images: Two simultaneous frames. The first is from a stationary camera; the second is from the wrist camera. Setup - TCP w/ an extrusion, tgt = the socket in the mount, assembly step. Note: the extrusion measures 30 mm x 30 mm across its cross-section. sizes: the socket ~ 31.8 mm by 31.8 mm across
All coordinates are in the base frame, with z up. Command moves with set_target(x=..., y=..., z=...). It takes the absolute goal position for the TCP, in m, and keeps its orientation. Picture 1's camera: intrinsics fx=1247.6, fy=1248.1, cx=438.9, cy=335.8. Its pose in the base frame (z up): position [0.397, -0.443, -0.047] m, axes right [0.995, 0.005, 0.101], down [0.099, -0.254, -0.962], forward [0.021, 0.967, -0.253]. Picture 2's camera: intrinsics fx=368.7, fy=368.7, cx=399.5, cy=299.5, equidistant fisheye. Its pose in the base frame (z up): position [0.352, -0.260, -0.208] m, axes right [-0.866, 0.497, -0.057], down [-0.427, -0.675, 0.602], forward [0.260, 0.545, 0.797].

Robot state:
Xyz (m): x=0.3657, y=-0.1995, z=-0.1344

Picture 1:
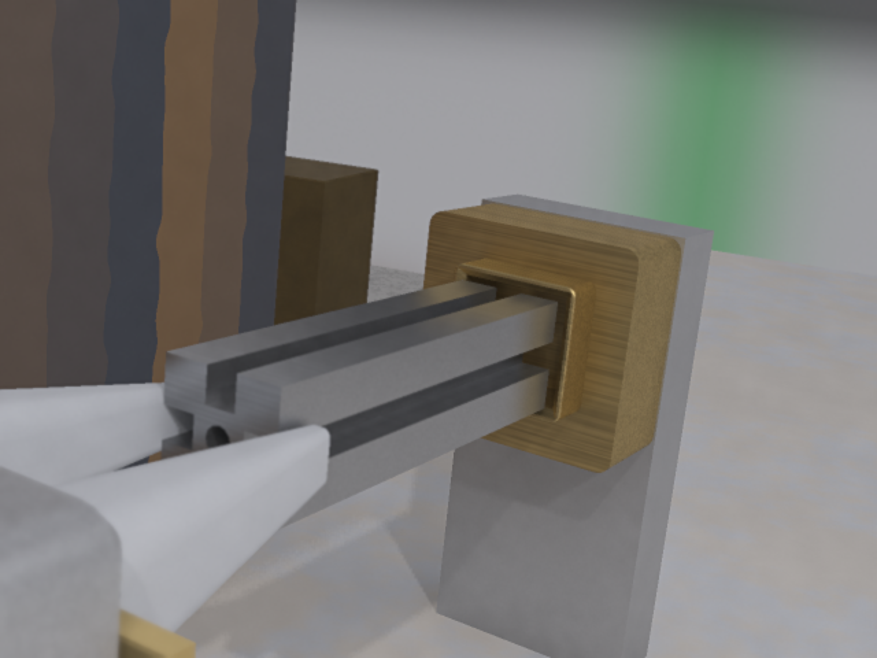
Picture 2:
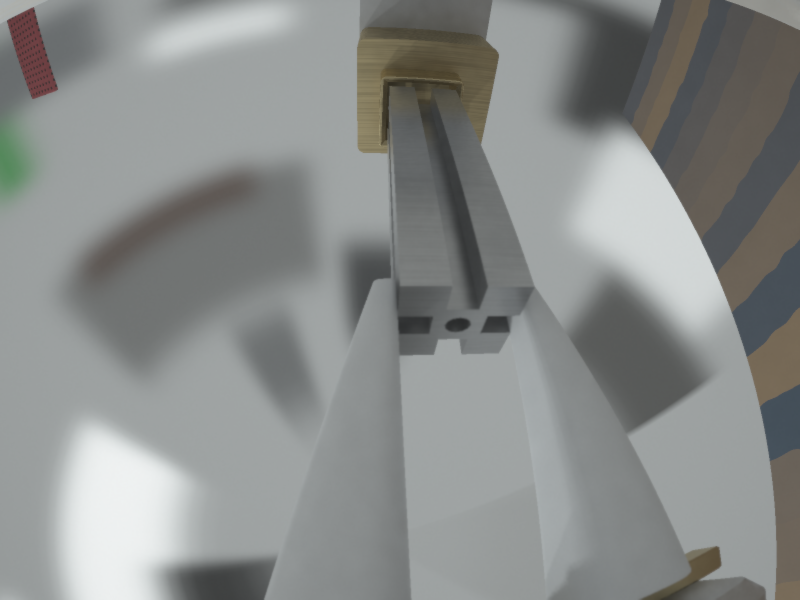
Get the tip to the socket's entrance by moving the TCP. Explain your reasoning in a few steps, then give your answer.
Now at x=0.3657, y=-0.1995, z=-0.1344
Move by x=0.0009, y=0.0014, z=0.0000
x: 0.3657 + 0.0009 = 0.3666
y: -0.1995 + 0.0014 = -0.1981
z: -0.1344 + 0.0000 = -0.1344
Final answer: set_target(x=0.3666, y=-0.1981, z=-0.1344)
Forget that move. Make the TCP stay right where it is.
set_target(x=0.3657, y=-0.1995, z=-0.1344)
